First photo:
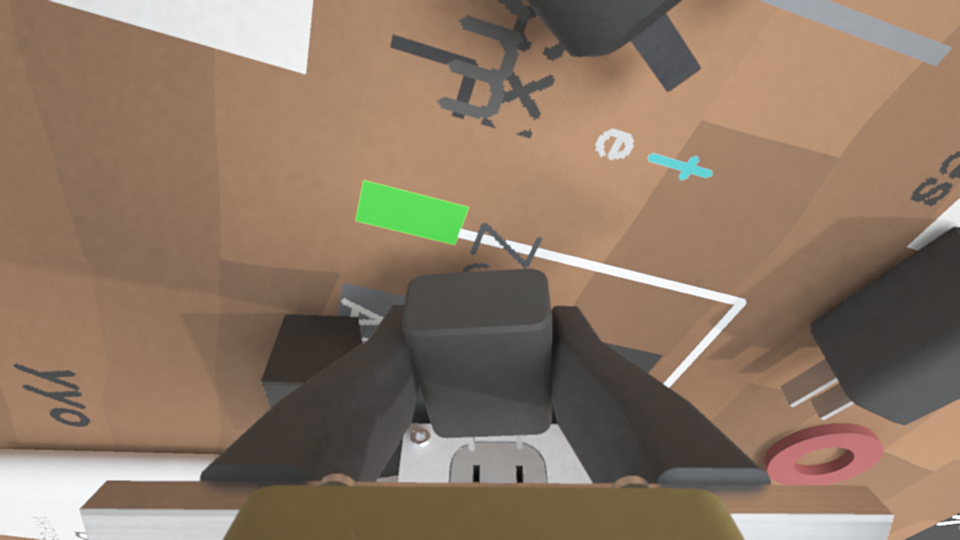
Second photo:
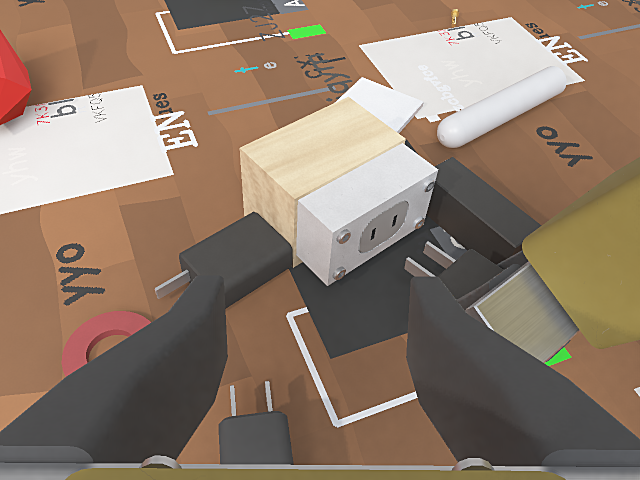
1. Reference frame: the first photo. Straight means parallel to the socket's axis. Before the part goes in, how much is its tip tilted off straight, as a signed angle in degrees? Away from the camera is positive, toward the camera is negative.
+2°
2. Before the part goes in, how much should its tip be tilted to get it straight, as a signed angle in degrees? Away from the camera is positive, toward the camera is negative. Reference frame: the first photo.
-2°
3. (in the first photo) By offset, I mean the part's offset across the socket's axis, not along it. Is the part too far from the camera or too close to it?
Too far from the camera, by 1 mm.
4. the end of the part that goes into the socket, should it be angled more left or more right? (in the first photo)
left
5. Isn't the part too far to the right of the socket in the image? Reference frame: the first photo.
No
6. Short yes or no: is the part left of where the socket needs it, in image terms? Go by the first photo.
Yes
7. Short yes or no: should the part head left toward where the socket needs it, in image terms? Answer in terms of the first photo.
No
